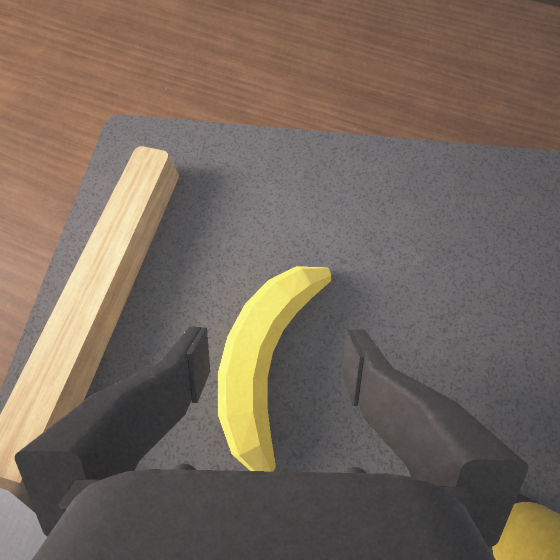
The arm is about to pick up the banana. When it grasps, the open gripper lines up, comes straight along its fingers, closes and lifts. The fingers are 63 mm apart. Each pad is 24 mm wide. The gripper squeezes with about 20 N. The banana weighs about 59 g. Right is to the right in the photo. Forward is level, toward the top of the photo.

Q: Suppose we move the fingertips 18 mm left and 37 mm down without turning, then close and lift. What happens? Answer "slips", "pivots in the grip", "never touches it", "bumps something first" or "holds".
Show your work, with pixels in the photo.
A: Open fingertips: (194, 352) and (299, 354)
Their height above the table: 15 mm
Way in: clear.
The fingers overlap it by 21 mm from their tips.
Width at the pads: 30 mm
Once gripped, the pads press on it about 10° from head-on.
Weight: about 59 g
Center of mass: (262, 348)
The pads can hold that.
Answer: holds
